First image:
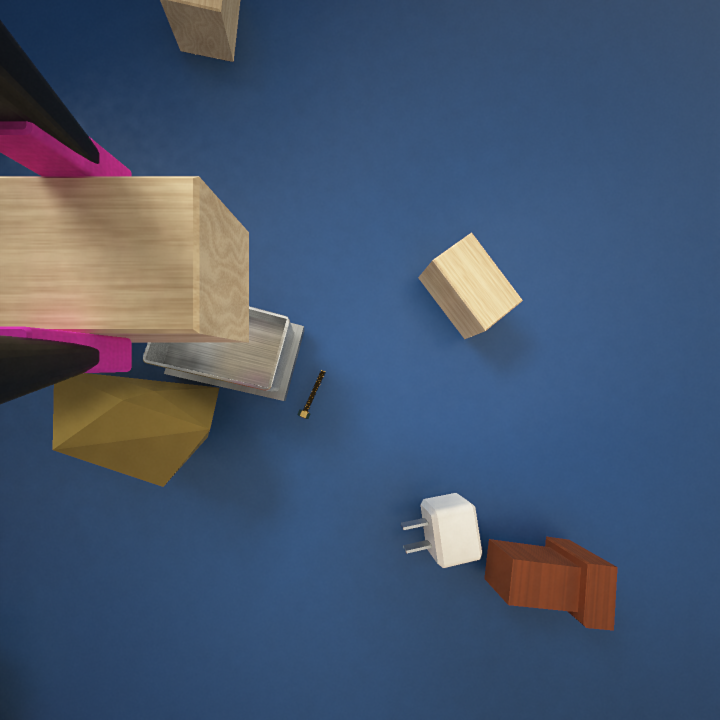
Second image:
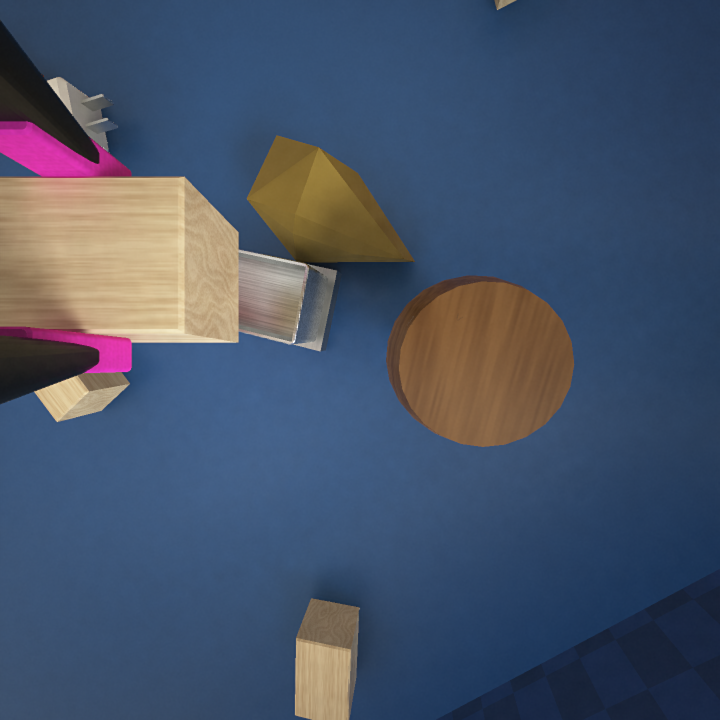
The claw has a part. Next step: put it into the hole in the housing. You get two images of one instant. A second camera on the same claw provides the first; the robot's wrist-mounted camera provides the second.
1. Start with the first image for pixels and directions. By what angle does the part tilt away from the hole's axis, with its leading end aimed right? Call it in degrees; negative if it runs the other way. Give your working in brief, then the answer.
Leading end at (161, 288)
20 mm back along its center line: (102, 265)
If it were straight, that would be at (116, 256)
The difference has a component of 15.1 px left
At about 4.8 px/mm, that's 15.1 / 4.8 = 3.1 mm
Its back end leans asin(3.1 / 20) = 9° that way, so its leading end points right
Final answer: 9
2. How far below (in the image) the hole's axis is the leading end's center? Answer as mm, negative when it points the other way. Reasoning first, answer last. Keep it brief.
Leading end at (161, 288), hole at (219, 338)
Gap along the axis ≈ 50.6 mm
Pushed straight in, it lands at (218, 327)
Its miss has a component of 10.9 px up in the image
Scale that way ≈ 2.08 px/mm
Offset = 10.9 / 2.08 = 5.2 mm
Final answer: -5.2
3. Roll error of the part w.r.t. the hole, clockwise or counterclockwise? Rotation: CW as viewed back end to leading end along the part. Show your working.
Across its leading end, its midline runs from (161, 236) to (161, 340)
Matched to the hole, that would run from (174, 237) to (149, 338)
So it's rolled about 14° counterclockwise
Final answer: counterclockwise
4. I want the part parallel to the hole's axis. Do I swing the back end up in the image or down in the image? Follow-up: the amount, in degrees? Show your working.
Leading end at (161, 288)
20 mm back along its center line: (102, 265)
If it were straight, that would be at (116, 256)
The difference has a component of 9.2 px down in the image
At about 4.08 px/mm, that's 9.2 / 4.08 = 2.3 mm
Its back end leans asin(2.3 / 20) = 7° that way, so its leading end points up in the image
Final answer: up, 7°
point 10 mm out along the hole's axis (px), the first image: (211, 333)
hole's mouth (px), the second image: (244, 292)
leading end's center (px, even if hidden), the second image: (151, 288)
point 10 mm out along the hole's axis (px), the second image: (231, 289)
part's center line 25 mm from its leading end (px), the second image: (66, 258)
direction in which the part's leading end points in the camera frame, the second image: [0.00, 0.00, 1.00]
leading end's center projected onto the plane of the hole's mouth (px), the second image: (245, 303)
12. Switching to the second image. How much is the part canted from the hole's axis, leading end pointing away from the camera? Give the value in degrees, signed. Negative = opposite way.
8
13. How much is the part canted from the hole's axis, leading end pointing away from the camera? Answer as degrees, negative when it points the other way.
8
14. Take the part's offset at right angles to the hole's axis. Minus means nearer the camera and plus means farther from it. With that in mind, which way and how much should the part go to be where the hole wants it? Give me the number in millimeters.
+1.5 mm
